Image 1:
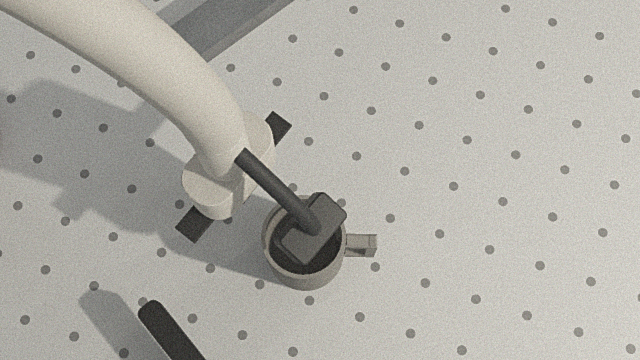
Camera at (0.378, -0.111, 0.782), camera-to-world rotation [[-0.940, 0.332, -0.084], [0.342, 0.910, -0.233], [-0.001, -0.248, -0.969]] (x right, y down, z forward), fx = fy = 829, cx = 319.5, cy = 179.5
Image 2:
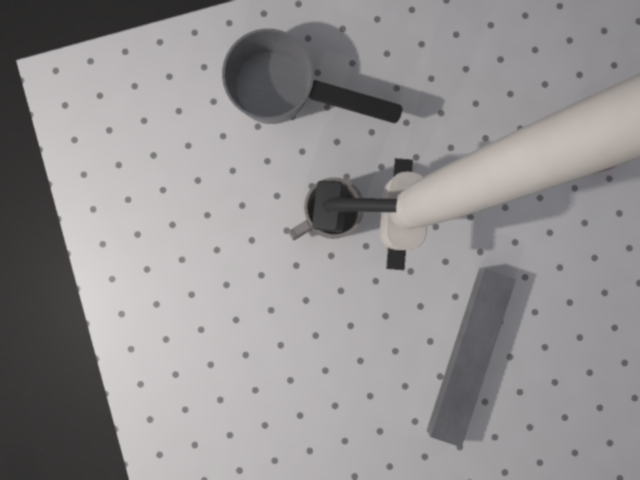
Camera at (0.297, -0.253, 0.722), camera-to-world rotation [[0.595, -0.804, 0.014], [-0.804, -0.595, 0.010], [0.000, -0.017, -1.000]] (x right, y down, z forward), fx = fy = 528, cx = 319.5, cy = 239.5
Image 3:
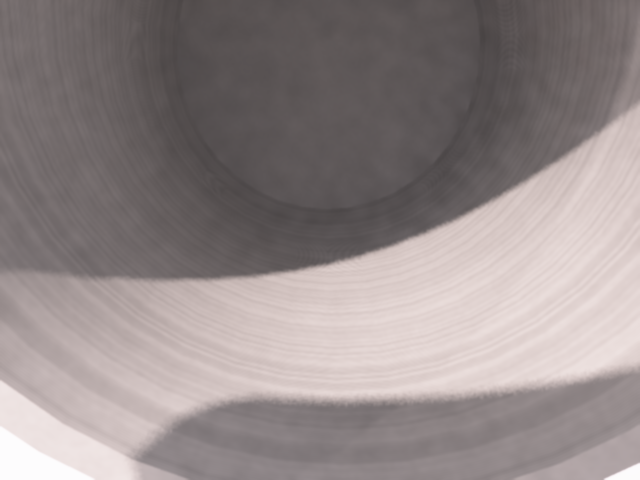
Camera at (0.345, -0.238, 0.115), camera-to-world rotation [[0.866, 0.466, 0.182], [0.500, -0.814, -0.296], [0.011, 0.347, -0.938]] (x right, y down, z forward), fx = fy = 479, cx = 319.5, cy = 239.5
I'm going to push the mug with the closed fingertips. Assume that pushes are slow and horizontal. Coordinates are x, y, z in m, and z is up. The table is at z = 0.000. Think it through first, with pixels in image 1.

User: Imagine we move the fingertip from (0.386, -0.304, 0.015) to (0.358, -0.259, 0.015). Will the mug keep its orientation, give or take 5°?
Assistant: Center of mass: (311, 246)
Path: (243, 198) to (287, 232)
Looking along the push, its line passes 0.001 m right of the center of mass.
That leaves almost no lever to turn it.
Answer: Yes
